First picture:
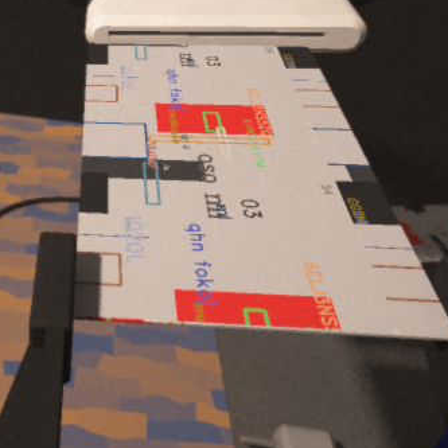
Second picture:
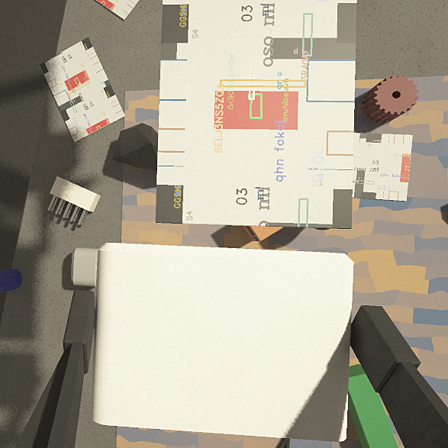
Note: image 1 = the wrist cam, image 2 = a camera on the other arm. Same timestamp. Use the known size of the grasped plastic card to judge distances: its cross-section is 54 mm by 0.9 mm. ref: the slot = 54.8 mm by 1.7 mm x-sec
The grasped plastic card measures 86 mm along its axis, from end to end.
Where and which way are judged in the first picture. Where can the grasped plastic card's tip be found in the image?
(196, 46)
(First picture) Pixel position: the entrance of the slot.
(215, 34)
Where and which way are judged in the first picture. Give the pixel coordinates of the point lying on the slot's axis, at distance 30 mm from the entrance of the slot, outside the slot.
(231, 95)
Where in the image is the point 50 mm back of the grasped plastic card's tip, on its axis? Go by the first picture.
(224, 172)
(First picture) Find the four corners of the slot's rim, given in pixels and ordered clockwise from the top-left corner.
(110, 30), (323, 32), (322, 38), (110, 36)
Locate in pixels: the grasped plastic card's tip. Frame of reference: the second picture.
(251, 225)
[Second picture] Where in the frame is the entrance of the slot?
(231, 248)
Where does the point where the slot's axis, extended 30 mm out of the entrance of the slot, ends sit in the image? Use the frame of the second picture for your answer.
(235, 142)
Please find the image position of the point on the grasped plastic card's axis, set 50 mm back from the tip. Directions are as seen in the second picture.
(256, 50)
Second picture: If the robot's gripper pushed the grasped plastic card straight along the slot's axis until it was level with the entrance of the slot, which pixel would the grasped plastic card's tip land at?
(250, 249)
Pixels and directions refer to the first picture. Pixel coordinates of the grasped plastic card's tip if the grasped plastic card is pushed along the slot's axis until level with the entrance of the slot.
(193, 34)
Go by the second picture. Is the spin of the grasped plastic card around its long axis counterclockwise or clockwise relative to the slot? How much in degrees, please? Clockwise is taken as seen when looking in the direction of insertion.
clockwise, 1°
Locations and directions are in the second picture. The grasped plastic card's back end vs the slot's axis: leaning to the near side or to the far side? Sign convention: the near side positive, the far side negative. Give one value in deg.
-1
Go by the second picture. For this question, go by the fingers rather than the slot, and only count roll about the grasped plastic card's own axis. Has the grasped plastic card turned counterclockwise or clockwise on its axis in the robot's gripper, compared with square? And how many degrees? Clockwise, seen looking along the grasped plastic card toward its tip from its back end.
counterclockwise, 1°
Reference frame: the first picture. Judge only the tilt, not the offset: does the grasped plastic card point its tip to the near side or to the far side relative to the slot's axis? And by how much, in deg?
near side, 1°
